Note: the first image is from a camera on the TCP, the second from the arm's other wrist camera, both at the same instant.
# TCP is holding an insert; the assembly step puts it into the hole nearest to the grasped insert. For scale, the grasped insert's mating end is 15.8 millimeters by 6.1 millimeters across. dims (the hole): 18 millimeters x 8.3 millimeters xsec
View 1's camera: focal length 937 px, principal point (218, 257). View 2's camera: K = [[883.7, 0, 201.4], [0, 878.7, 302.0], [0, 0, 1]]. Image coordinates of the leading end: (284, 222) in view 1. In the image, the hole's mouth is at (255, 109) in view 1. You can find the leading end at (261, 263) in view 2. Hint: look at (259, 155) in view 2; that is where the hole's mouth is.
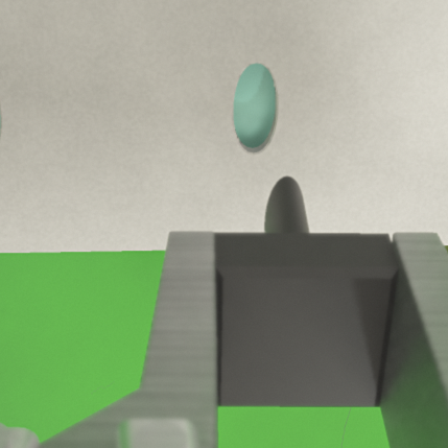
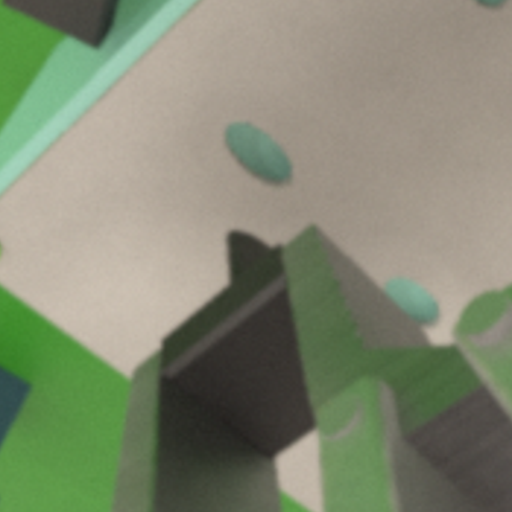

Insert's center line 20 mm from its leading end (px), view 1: (295, 296)
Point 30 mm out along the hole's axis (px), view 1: (272, 176)
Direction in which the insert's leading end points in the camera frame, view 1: [-0.01, -0.54, 0.84]
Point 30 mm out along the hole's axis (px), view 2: (271, 233)
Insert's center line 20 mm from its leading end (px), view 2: (271, 332)
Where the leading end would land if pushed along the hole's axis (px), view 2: (247, 149)
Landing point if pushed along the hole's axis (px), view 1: (259, 122)
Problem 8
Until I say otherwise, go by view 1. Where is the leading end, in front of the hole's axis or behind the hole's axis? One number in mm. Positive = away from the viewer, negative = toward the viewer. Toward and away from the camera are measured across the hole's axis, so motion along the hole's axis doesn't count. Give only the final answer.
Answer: 2.6
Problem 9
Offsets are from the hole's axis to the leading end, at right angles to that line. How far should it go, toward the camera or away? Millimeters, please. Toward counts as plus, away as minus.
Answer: +2.6 mm
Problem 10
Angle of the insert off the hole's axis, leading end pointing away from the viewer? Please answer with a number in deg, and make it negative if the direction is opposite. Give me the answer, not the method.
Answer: -2
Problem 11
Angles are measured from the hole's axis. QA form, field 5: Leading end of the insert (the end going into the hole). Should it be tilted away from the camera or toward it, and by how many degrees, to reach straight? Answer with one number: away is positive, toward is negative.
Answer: 2°
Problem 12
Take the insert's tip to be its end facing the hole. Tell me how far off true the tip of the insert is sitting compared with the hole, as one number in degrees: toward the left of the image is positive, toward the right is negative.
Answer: -3°
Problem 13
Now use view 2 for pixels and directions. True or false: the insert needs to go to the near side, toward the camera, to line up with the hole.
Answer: False
